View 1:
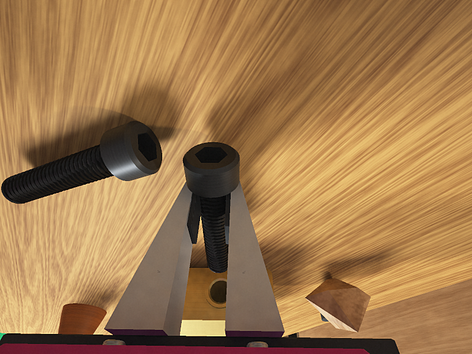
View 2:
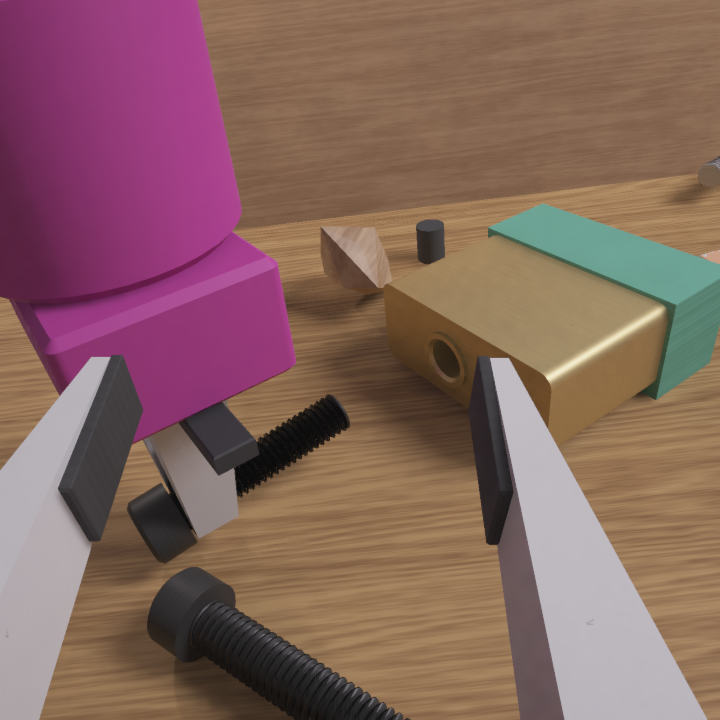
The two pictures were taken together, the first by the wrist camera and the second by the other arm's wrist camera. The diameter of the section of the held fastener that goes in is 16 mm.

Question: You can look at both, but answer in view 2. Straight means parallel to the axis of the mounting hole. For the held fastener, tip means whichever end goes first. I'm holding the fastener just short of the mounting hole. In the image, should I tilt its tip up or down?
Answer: Down
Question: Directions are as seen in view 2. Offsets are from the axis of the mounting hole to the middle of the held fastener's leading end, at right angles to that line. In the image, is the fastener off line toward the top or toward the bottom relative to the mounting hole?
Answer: Toward the top
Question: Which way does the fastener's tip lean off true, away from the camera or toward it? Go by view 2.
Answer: Toward
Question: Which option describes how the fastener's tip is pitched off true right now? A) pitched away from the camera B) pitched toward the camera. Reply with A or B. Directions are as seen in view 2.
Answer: B
